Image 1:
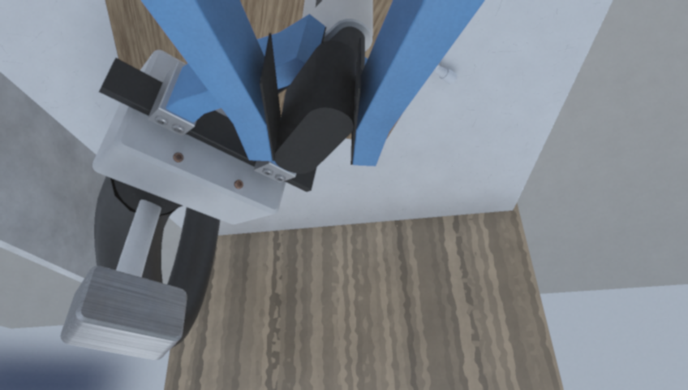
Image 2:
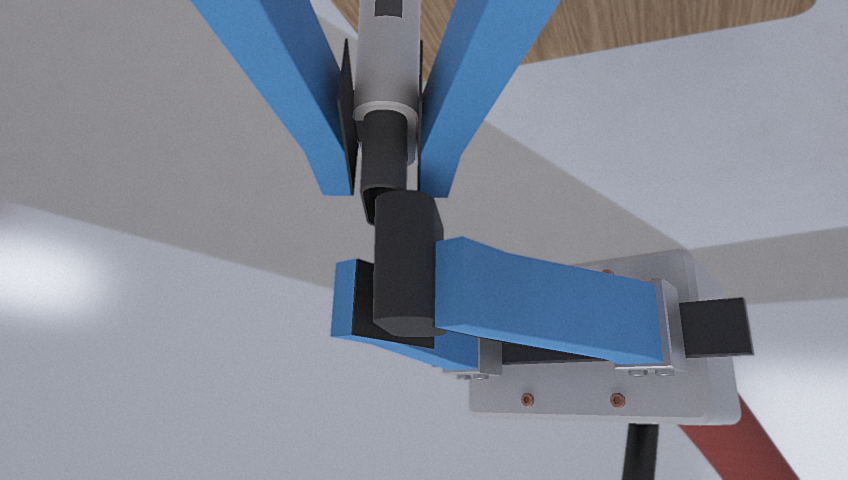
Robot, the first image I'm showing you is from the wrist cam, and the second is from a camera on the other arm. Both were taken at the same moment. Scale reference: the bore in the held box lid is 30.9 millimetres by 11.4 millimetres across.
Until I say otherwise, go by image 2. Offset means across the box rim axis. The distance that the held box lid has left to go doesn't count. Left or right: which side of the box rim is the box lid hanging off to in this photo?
right
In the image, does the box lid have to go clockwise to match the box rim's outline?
Yes.
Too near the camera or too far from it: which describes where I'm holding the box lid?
Too far from it.
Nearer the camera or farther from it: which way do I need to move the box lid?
Nearer the camera.
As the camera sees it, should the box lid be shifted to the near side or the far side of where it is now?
the near side
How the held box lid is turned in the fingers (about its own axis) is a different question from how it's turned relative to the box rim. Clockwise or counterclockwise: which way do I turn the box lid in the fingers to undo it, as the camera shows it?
counterclockwise
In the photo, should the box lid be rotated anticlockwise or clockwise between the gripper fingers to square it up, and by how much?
It should be rotated 30° anticlockwise between the fingers.
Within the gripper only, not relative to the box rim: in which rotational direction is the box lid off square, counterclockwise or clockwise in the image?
Clockwise
